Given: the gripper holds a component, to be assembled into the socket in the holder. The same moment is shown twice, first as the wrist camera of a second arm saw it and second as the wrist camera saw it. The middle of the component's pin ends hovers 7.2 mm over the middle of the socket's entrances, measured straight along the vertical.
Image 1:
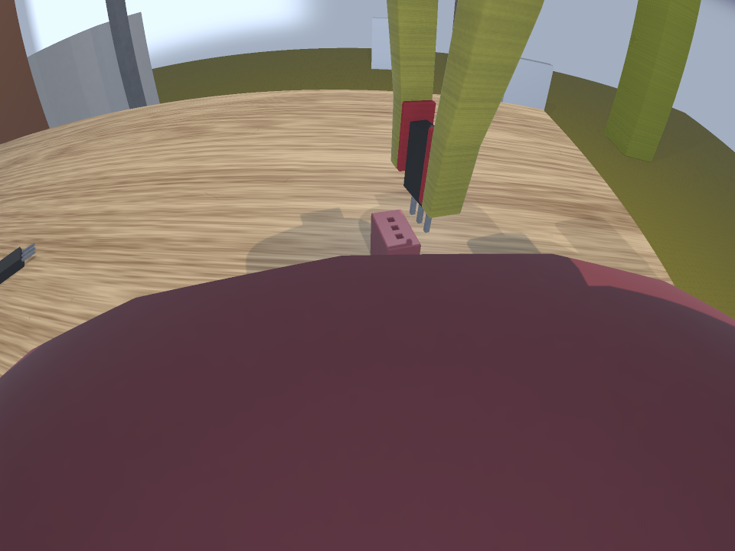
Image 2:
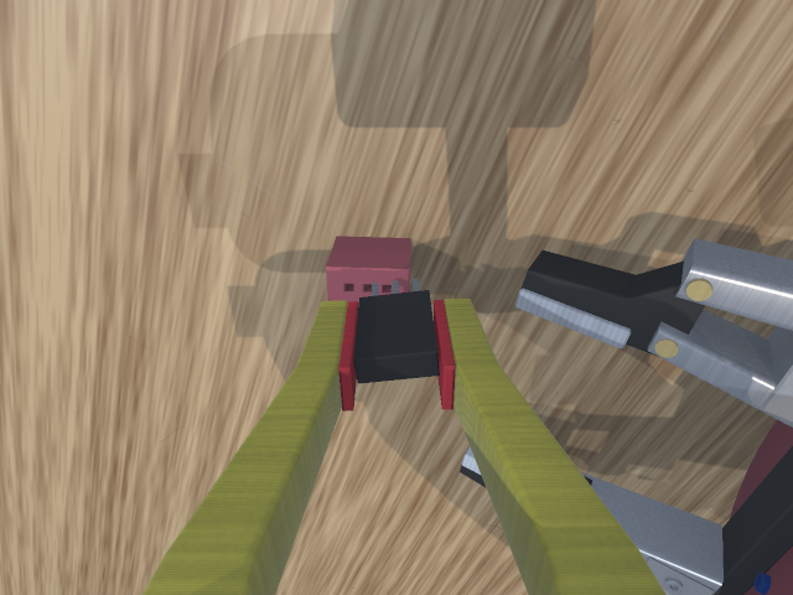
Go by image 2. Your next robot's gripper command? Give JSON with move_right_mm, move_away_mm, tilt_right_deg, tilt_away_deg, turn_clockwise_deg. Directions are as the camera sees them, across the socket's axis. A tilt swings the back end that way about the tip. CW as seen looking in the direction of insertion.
{"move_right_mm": -6.9, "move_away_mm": 6.6, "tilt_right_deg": -2, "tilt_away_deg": 1, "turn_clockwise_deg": 8}

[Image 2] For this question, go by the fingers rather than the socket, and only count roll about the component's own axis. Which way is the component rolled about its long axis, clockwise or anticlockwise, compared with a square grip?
anticlockwise
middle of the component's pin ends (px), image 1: [419, 222]
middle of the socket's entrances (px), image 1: [395, 227]
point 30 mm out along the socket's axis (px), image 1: [400, 154]
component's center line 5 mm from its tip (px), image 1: [420, 210]
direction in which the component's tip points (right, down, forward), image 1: [-0.03, 0.67, 0.74]
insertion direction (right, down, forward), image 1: [-0.01, 0.70, 0.72]
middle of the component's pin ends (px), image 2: [395, 283]
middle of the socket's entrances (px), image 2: [368, 288]
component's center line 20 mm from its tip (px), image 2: [396, 326]
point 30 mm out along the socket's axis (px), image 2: [356, 355]
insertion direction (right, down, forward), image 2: [0.04, -0.51, 0.86]
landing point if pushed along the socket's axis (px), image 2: [396, 270]
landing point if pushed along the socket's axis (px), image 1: [416, 238]
